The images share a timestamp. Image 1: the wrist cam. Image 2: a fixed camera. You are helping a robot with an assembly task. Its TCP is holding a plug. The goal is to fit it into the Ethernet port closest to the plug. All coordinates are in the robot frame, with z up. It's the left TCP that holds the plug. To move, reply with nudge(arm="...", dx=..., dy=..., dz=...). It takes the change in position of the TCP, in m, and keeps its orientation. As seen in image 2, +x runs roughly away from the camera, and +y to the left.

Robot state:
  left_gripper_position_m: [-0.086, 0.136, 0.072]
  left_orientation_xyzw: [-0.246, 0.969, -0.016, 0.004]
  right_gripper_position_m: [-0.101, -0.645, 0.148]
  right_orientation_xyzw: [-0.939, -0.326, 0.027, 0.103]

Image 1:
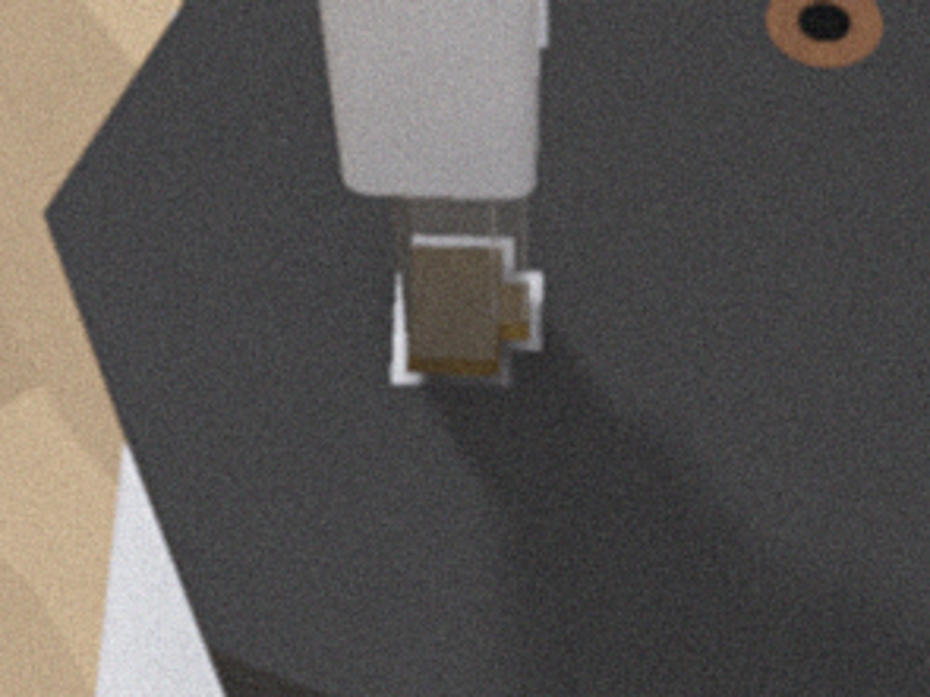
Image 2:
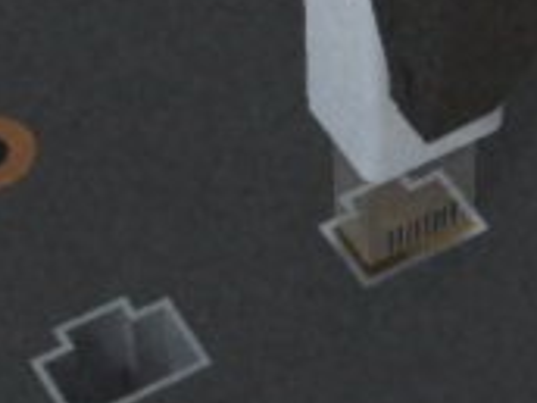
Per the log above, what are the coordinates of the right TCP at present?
[-0.101, -0.645, 0.148]
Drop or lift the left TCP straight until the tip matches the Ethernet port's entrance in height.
nudge(arm="left", dx=0.000, dy=0.000, dz=-0.001)
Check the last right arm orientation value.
[-0.939, -0.326, 0.027, 0.103]
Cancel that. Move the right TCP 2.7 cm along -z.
nudge(arm="right", dx=0.000, dy=0.000, dz=-0.027)
